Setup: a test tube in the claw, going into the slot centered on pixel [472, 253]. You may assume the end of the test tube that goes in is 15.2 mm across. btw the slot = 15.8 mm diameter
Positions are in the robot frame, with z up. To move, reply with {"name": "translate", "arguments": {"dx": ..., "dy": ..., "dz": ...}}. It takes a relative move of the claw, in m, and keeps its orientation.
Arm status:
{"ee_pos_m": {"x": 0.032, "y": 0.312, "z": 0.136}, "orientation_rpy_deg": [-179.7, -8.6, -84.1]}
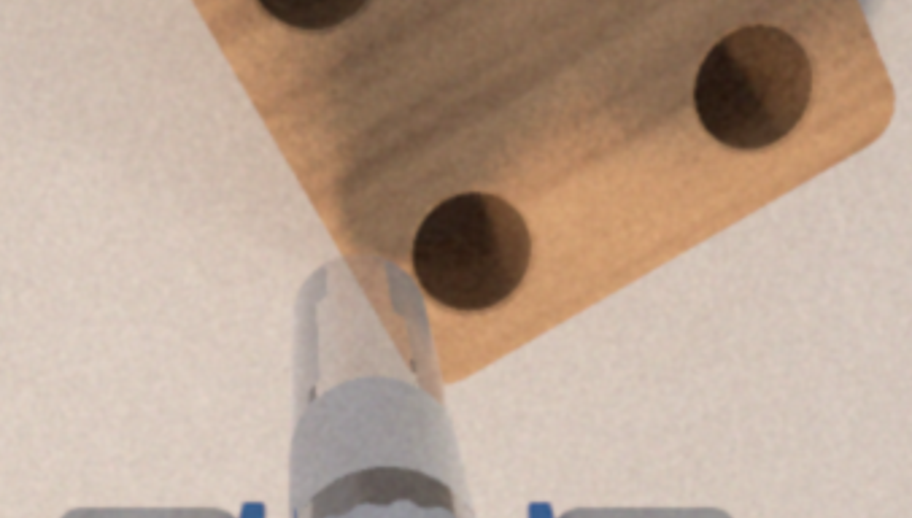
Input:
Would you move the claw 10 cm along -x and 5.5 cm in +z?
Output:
{"name": "translate", "arguments": {"dx": -0.100, "dy": 0.000, "dz": 0.055}}
